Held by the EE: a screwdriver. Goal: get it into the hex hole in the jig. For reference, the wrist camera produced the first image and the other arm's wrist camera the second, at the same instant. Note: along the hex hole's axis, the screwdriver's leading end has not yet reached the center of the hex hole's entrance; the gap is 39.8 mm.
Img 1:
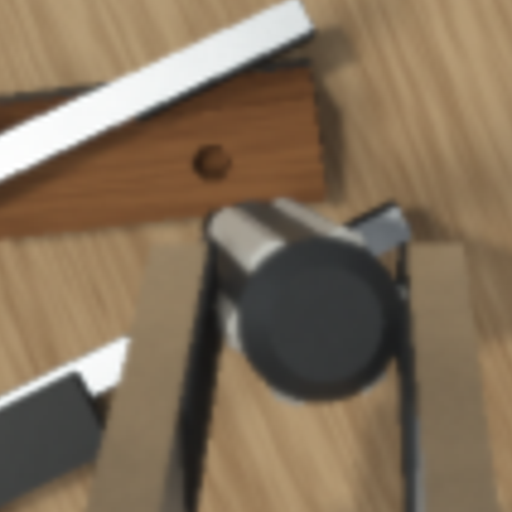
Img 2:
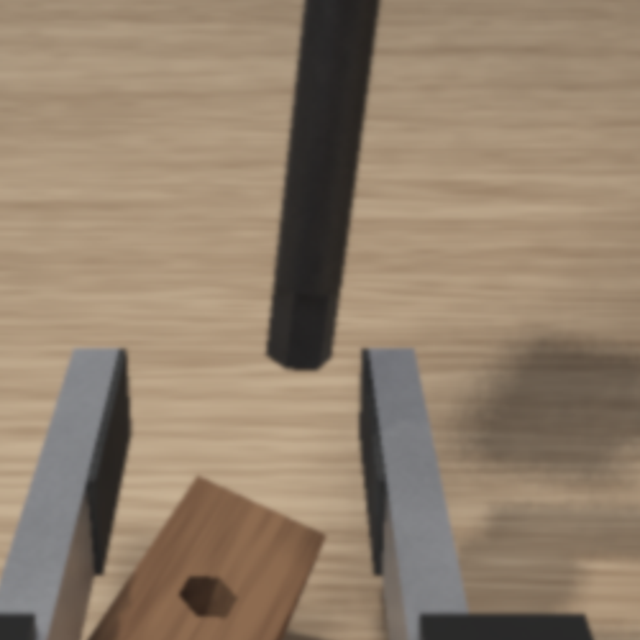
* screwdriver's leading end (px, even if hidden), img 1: (221, 228)
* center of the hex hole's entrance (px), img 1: (211, 163)
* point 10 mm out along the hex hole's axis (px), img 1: (210, 178)
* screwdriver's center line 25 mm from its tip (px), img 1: (236, 241)
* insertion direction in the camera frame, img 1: [-0.05, -0.38, 0.92]
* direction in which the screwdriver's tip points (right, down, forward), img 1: [-0.17, -0.13, 0.98]
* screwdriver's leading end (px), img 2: (298, 360)
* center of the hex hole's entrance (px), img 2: (208, 596)
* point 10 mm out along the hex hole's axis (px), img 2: (226, 545)
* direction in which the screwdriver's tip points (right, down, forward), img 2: [-0.11, 0.90, 0.43]
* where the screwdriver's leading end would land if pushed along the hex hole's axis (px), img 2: (216, 583)
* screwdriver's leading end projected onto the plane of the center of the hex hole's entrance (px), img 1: (226, 162)

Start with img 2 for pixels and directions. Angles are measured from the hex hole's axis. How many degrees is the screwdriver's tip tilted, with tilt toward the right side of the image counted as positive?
12°

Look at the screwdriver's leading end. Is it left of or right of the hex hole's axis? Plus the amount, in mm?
0 mm

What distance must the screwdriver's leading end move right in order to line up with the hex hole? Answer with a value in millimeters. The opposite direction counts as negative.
0

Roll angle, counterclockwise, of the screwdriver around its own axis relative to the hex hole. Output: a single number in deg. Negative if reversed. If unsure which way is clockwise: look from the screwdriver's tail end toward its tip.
-6

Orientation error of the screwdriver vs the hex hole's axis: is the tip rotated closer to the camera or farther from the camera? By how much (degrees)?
10° closer

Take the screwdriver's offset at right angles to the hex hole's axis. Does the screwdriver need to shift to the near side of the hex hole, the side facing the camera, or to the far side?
near

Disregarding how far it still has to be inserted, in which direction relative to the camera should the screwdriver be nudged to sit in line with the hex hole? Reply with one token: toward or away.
toward
